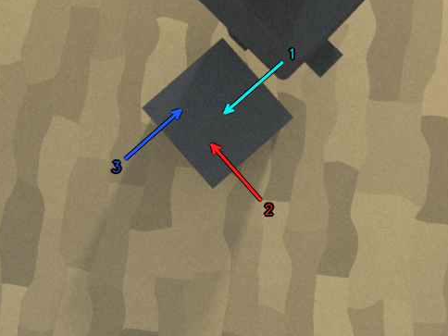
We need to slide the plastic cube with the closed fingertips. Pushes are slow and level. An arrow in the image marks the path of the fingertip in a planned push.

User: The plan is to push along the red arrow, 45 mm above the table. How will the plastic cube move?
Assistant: It slides, and turns clockwise by about 10° (seen from above).
